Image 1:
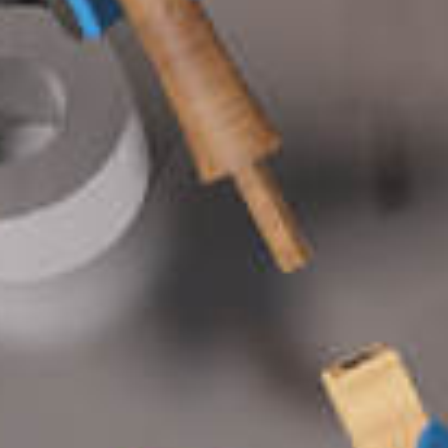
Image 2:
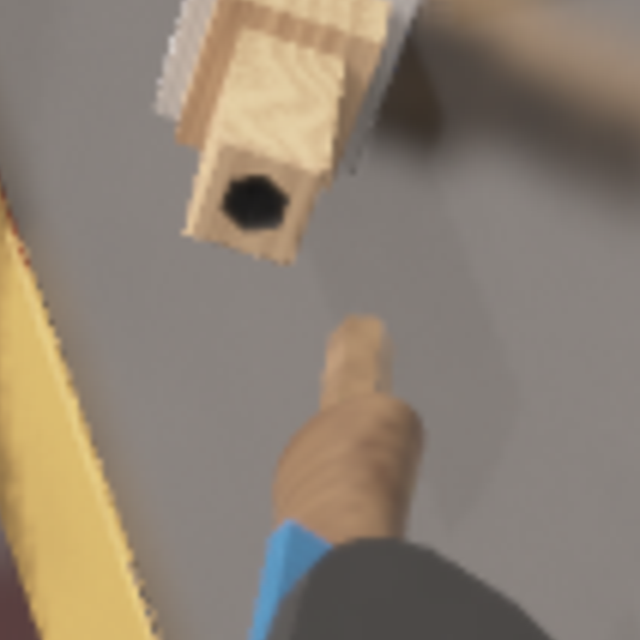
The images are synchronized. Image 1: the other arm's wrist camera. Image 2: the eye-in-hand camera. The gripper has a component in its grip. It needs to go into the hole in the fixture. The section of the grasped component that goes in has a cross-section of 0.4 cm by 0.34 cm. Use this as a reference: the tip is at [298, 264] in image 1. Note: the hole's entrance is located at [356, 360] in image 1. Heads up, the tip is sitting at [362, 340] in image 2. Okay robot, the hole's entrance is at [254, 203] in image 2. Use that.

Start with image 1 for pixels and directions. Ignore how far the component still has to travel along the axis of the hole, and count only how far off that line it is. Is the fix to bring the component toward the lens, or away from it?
Toward the lens, 8 mm.
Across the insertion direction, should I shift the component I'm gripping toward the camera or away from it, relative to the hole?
I should shift it toward the camera.
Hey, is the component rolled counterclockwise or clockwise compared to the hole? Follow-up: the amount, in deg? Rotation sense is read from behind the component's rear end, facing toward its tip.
clockwise, 18 degrees
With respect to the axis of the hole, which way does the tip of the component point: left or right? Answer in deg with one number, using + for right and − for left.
2
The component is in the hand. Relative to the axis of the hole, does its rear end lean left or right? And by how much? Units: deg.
left, 2 degrees
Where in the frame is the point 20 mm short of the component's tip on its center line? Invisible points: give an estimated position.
[218, 111]
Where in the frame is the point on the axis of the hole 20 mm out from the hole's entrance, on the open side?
[283, 203]
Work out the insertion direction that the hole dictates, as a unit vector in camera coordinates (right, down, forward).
[0.39, 0.89, 0.23]
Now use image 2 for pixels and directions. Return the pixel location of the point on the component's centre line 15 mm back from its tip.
[346, 480]
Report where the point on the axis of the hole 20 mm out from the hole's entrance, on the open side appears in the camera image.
[219, 382]
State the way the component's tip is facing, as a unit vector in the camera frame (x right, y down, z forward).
[0.08, -0.57, 0.81]
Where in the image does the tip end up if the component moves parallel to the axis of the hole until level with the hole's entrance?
[375, 238]
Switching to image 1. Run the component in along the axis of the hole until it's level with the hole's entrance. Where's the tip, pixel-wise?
[339, 352]
